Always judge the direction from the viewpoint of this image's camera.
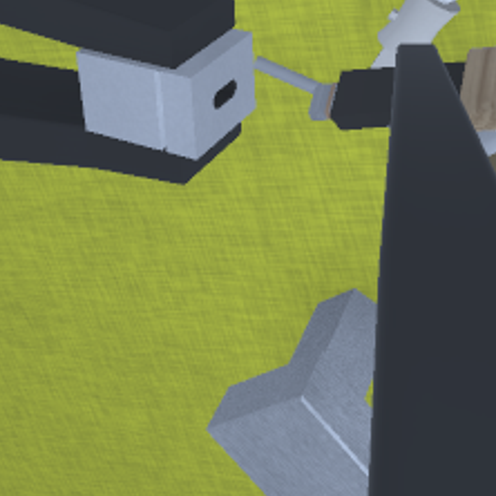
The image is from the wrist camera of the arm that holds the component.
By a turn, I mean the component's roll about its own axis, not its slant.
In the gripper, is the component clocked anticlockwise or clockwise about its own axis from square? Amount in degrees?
31° anticlockwise
